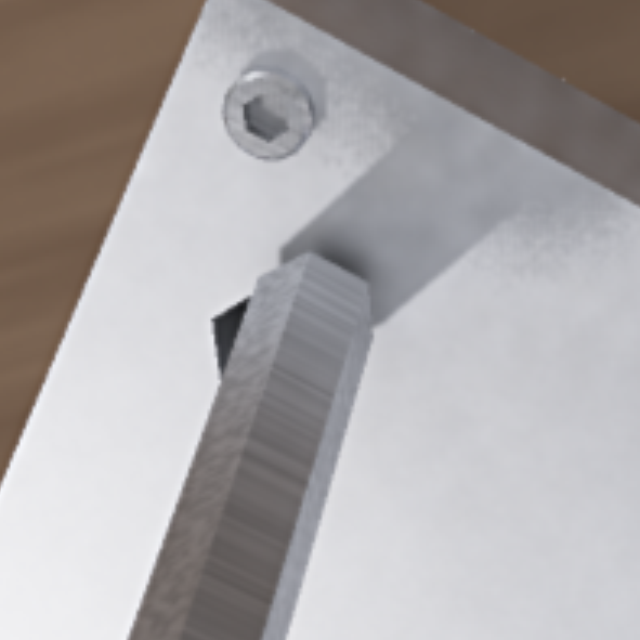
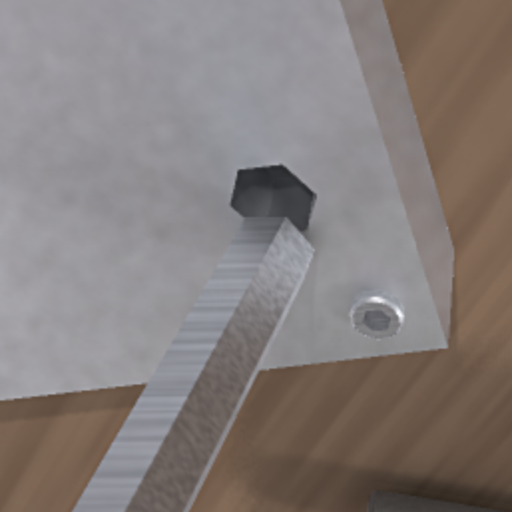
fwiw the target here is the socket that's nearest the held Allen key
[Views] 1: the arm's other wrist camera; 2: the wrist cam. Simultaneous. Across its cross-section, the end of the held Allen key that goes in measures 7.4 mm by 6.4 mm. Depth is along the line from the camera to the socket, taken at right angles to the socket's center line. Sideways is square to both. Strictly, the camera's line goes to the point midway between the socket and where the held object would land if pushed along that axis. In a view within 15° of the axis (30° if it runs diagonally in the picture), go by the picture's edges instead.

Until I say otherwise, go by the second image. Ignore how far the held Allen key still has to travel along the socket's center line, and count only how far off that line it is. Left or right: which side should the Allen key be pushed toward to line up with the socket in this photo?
left

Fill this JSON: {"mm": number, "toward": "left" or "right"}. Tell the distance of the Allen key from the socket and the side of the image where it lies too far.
{"mm": 1, "toward": "right"}

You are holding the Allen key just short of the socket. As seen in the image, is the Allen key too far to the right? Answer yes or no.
Yes

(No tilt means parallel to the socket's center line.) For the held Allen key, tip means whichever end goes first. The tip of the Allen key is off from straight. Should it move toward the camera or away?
toward

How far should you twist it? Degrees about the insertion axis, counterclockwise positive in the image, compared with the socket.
+3

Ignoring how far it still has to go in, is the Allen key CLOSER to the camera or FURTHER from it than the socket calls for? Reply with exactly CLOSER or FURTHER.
FURTHER

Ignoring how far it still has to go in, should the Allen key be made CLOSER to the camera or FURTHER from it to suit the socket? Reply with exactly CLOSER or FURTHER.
CLOSER

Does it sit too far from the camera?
Yes.

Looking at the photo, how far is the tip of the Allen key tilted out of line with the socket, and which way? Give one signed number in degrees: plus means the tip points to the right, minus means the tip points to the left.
9°

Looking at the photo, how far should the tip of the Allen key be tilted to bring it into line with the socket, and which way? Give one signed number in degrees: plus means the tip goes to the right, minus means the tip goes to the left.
-9°

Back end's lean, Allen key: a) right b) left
b
